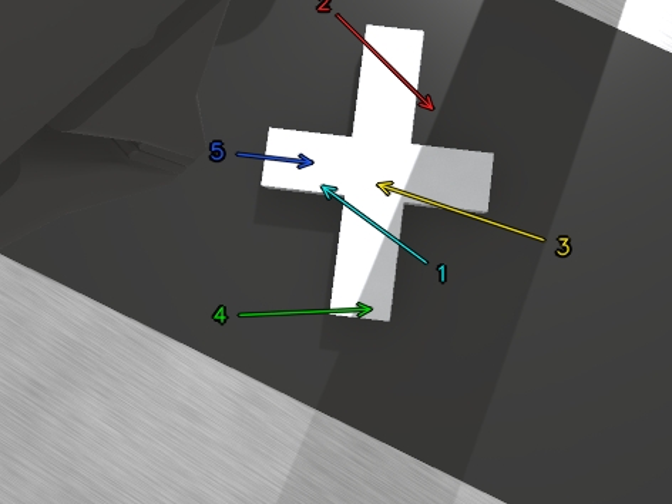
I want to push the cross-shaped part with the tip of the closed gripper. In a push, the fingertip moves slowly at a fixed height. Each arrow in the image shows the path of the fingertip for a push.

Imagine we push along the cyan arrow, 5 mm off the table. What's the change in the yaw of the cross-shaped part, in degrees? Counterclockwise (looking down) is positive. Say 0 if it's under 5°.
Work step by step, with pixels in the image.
The push goes from [426, 262] to [322, 186].
In the image, it goes mostly left.
The center of mass is at [378, 171].
The push's line passes below the center of mass.
Pushing left, below the center of mass, turns it clockwise.
Answer: -38
